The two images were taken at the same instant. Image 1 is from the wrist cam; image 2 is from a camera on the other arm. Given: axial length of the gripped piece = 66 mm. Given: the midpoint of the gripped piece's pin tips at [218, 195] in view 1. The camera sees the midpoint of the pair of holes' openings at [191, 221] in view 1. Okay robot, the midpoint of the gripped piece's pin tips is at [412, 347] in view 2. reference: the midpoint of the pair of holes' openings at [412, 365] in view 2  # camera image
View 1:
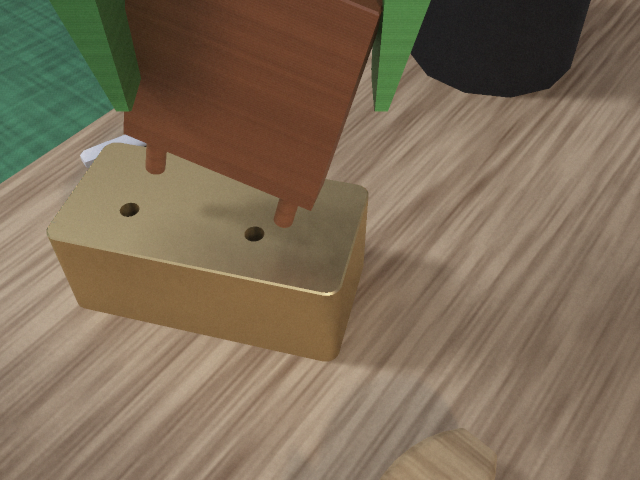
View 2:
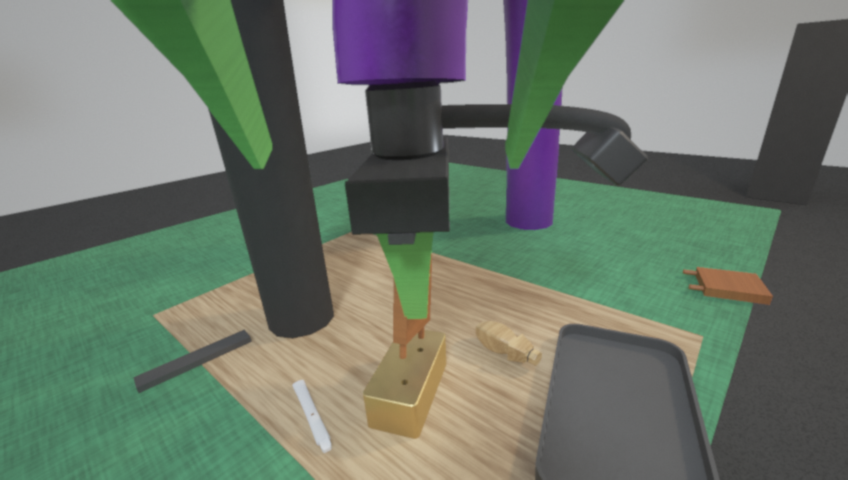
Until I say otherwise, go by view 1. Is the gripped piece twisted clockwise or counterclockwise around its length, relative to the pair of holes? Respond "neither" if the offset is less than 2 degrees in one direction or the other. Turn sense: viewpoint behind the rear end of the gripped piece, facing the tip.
Clockwise

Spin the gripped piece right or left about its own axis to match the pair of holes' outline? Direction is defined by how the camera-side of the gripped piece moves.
Right

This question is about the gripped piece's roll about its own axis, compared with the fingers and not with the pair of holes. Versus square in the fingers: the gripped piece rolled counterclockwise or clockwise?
Clockwise

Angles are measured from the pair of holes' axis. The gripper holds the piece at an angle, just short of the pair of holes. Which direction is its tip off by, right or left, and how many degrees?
Left, 12 degrees

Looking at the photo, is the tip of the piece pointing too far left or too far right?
It's pointing too far left.

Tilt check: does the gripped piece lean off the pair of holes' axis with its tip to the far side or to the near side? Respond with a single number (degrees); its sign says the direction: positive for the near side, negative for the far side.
-7
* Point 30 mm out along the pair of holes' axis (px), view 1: [171, 130]
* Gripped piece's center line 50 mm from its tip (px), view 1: [248, 27]
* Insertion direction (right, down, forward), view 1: [0.00, 0.66, 0.75]
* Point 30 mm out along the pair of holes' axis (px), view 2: [409, 331]
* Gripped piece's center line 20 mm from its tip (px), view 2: [413, 321]
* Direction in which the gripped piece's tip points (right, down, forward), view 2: [-0.03, 0.98, 0.18]
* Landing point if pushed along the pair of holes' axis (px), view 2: [413, 357]
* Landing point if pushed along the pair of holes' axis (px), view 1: [222, 220]
